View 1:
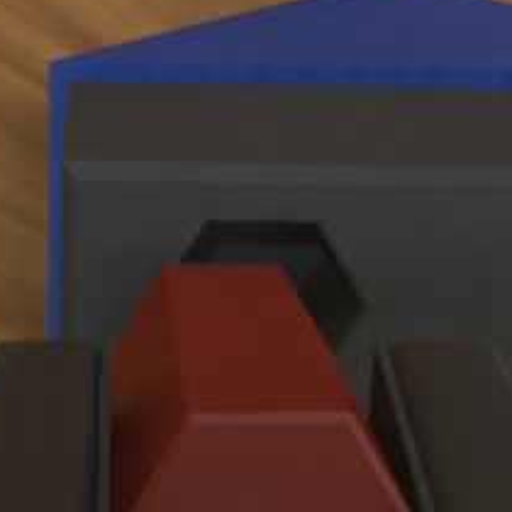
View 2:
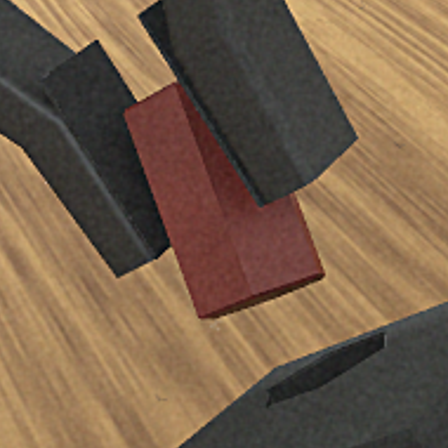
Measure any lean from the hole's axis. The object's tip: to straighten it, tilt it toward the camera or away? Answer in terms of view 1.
Toward, by 13°.
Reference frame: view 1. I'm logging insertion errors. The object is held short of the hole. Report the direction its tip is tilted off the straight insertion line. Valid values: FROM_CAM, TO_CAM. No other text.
FROM_CAM
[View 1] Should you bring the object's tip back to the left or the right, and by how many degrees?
The right, 3°
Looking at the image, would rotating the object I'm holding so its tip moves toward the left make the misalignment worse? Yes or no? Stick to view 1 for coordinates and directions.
Yes
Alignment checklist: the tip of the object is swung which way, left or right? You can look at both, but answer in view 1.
left
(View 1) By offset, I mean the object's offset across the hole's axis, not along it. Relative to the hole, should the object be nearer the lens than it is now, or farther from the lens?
Farther
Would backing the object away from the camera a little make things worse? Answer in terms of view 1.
No
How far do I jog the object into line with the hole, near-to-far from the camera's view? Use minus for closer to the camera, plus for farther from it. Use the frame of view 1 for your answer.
+3 mm
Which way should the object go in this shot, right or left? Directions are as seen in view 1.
It should go right.
